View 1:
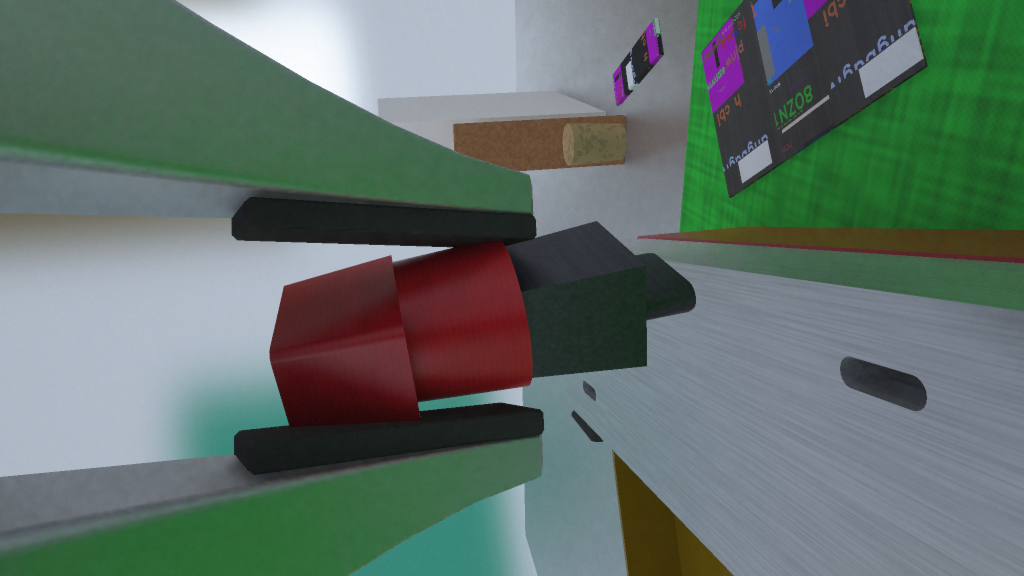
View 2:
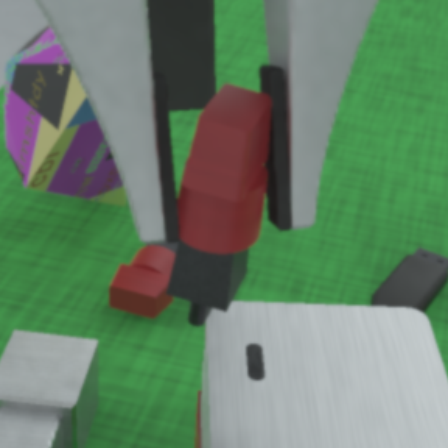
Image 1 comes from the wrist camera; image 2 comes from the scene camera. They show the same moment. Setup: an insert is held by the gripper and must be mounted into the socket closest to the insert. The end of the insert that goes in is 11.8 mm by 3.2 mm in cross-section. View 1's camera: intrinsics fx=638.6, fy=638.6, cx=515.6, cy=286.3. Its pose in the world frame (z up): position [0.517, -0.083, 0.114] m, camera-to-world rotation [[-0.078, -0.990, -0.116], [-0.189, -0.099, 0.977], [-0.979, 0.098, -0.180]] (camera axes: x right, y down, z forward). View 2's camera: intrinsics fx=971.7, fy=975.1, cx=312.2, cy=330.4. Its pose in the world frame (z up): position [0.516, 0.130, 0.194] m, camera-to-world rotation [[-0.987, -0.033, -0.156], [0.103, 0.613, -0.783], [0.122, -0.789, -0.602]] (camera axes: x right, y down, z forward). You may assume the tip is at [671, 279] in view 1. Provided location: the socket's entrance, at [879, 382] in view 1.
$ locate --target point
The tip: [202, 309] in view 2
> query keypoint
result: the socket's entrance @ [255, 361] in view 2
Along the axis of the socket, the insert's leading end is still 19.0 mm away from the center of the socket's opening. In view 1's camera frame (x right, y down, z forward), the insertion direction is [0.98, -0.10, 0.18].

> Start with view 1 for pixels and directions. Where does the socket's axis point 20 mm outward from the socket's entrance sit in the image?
[704, 407]
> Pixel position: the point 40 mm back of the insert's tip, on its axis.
[301, 350]
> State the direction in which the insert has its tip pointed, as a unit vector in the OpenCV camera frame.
[0.97, -0.18, 0.17]
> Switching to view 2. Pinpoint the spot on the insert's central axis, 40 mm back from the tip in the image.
[236, 113]
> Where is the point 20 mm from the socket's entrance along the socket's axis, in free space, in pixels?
[264, 282]
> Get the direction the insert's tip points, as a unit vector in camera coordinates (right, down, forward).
[-0.20, 0.79, 0.58]
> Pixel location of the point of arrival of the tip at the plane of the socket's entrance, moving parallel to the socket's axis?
[197, 386]
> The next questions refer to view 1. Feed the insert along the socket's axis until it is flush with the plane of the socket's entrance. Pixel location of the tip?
[824, 264]
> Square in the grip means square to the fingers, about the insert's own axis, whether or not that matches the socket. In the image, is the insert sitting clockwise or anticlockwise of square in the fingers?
clockwise
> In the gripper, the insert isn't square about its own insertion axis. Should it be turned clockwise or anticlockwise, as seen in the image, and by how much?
anticlockwise, 27.7°
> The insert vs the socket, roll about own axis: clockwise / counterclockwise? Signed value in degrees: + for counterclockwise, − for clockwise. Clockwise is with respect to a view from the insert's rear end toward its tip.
-18.2
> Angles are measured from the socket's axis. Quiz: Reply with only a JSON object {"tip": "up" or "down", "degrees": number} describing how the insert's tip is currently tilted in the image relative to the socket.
{"tip": "up", "degrees": 4.6}
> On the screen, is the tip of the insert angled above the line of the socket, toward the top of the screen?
Yes
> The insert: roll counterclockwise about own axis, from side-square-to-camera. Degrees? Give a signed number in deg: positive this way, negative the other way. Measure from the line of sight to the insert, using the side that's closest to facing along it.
-27.8
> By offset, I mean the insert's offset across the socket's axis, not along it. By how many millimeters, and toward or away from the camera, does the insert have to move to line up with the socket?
5 mm toward the camera.
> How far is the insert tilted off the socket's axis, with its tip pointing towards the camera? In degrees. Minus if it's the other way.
+0.9
